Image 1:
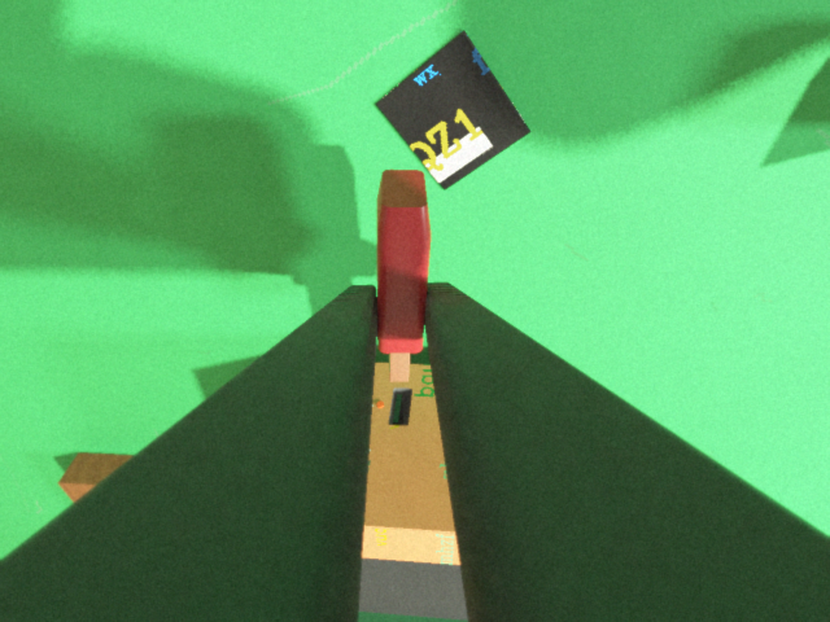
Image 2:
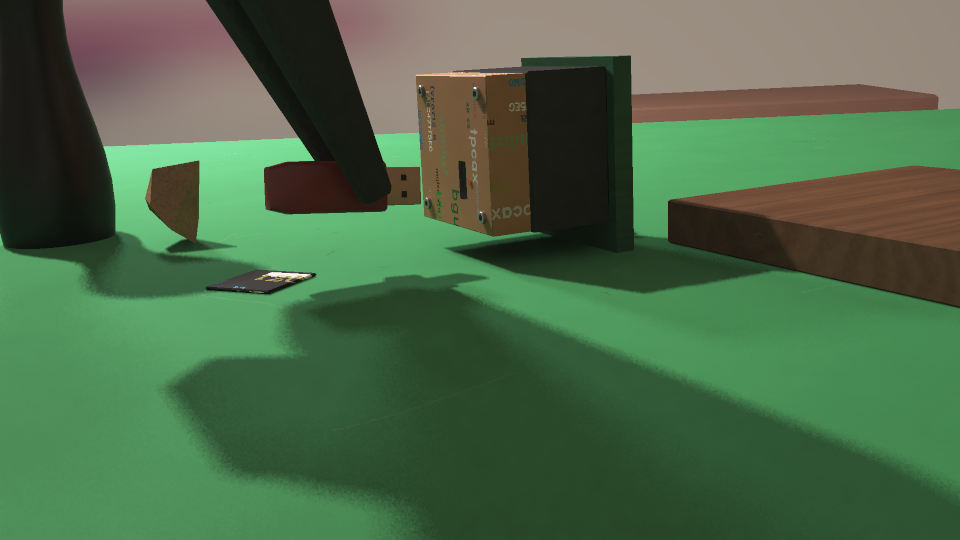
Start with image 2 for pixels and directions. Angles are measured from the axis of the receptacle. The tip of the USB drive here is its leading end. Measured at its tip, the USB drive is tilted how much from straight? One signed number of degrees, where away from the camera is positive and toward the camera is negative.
-3°
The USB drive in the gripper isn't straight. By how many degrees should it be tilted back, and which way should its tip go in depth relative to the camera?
3°, tip away from the camera
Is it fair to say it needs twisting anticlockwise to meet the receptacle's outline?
No
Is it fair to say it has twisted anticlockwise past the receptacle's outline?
Yes
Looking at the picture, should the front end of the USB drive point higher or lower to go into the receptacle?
higher
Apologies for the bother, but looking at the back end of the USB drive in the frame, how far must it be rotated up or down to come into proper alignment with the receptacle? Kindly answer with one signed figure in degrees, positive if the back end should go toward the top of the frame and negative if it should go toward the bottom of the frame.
-5°
